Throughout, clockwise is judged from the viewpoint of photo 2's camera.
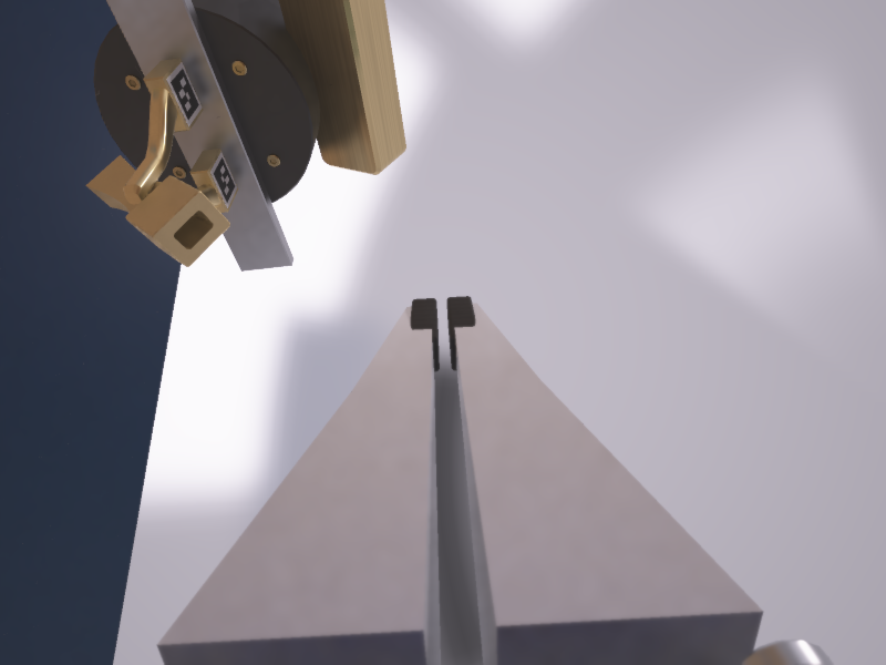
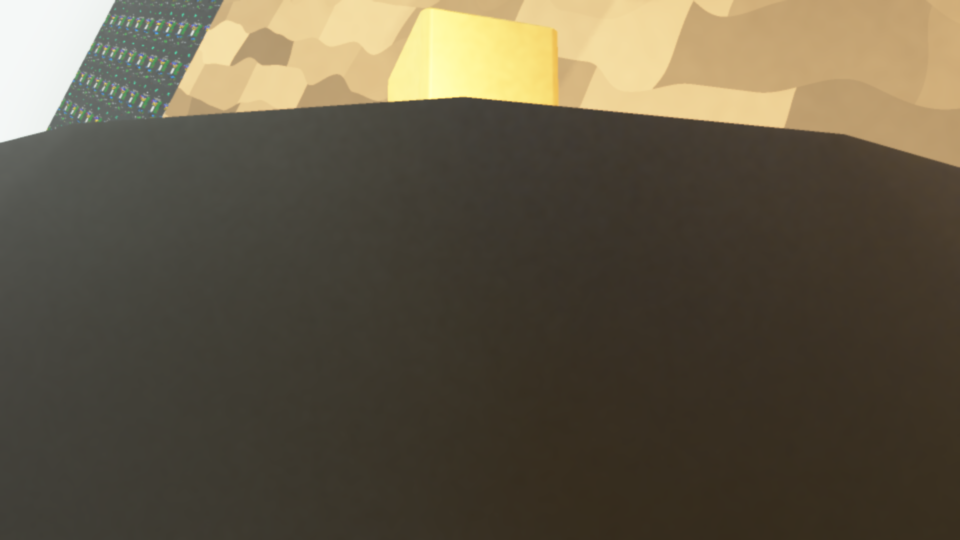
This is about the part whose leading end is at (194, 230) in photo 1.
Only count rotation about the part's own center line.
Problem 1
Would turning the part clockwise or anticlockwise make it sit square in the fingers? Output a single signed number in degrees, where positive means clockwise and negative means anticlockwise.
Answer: -16

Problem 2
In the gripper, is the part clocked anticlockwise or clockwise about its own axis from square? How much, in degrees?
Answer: Clockwise, 16°
